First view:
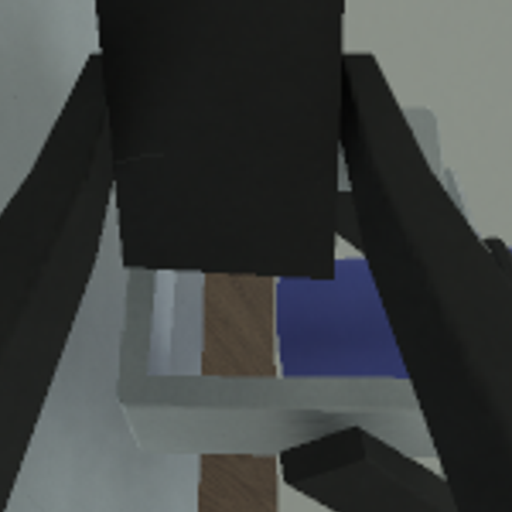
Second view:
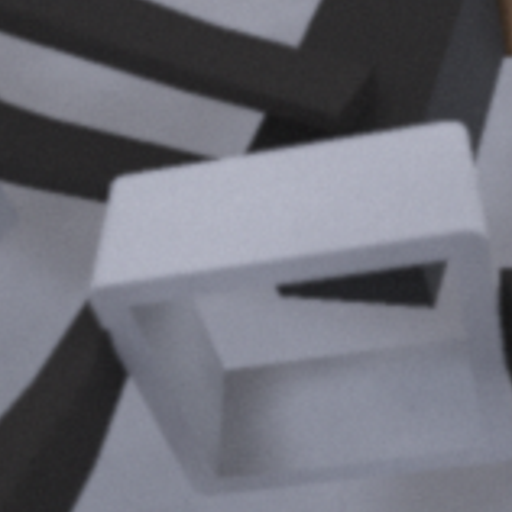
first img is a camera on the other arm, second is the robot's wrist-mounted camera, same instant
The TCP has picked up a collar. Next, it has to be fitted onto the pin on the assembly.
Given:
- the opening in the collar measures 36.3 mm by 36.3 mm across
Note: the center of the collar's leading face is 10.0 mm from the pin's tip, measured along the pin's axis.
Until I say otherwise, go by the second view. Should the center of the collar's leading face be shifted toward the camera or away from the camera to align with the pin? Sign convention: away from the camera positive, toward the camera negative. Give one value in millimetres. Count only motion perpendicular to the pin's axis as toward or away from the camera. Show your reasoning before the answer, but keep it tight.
The second view: leading end at (318, 271), pin at (334, 248)
The first view: leading end at (289, 243), pin at (237, 199)
Let g be the gap along the axis, d the offset away from the second view's camera, and s the offset to the right in the second view
s ≈ -0.9 mm
In the second view it looks 3.6 mm out along the axis: 0.8 g + 0.61 d = 3.6
In the first view it looks 7.0 mm across the axis (right is positive): -0.93 d - 0.36 s = 7.0
Solving: g = 10.0 mm, d = -7.2 mm
=> 7.2
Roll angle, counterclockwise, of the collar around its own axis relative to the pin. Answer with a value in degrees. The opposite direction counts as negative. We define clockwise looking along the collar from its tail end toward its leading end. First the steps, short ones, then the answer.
Across its leading end, its midline runs from (162, 294) to (483, 246)
Matched to the pin, that would run from (165, 299) to (482, 240)
So it's rolled about 3° clockwise
=> -3
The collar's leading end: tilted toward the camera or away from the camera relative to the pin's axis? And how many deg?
away, 10°
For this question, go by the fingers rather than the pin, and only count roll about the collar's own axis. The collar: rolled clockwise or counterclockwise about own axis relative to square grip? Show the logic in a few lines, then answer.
Across its leading end, its midline runs from (162, 294) to (483, 246)
Square in the fingers, that would run from (155, 272) to (483, 269)
So it's rolled about 12° counterclockwise
=> counterclockwise
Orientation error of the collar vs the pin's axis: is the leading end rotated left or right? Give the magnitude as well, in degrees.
left, 16°
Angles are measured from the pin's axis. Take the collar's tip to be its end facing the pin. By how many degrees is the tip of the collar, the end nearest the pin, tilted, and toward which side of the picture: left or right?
16° to the left
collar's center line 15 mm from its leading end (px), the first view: (292, 289)
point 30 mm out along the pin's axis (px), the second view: (268, 422)
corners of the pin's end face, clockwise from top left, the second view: (229, 184), (399, 188), (434, 308), (279, 297)
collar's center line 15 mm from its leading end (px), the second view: (320, 358)
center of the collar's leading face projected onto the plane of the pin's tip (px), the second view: (339, 217)
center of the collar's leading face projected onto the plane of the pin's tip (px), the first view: (290, 188)
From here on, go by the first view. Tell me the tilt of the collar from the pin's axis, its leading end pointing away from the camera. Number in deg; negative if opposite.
-18
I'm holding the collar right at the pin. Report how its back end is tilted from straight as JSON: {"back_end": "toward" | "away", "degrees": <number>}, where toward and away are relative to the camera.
{"back_end": "away", "degrees": 18}
